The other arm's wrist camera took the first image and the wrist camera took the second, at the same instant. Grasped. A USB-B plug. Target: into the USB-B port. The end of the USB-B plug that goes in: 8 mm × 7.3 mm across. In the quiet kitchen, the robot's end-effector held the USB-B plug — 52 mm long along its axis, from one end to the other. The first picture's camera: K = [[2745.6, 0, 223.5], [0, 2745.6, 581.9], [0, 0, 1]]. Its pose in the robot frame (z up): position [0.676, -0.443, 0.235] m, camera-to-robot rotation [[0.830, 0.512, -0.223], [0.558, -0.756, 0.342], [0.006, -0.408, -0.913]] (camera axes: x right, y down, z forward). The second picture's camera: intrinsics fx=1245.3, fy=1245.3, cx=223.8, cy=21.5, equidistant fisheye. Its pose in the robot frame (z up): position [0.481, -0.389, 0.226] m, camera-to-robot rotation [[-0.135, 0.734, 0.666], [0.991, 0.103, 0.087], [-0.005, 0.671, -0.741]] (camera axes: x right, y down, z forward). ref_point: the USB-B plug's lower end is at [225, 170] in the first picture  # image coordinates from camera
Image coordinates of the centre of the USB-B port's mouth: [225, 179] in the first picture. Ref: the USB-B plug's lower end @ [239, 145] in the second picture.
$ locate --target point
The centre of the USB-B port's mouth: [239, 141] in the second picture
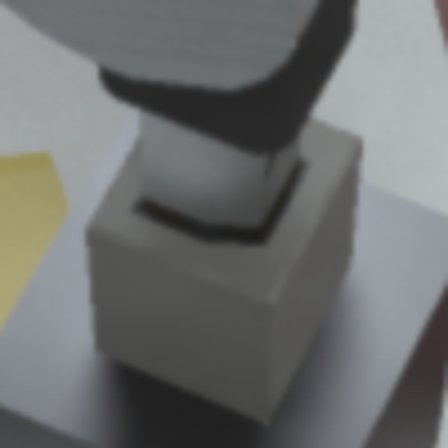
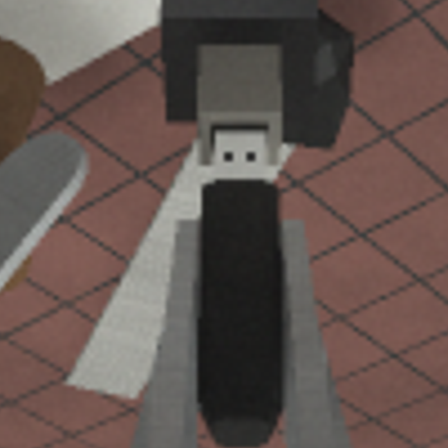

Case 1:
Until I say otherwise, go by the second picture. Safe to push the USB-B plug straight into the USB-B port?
Yes. It's lined up and straight, so push it straight in.
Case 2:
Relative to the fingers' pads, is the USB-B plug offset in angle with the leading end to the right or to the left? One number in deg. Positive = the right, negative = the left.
0
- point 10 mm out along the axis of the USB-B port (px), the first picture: [226, 85]
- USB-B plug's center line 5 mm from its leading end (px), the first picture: [226, 123]
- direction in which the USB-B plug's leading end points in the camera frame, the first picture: [-0.01, 0.41, 0.91]
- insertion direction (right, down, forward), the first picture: [-0.01, 0.41, 0.91]
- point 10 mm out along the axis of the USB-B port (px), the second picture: [240, 189]
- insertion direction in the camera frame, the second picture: [0.00, -0.67, 0.74]
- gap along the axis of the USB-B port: 1.0 mm
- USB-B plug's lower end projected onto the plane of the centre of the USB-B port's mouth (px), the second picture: [239, 141]
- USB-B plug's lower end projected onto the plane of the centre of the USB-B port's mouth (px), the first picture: [225, 179]
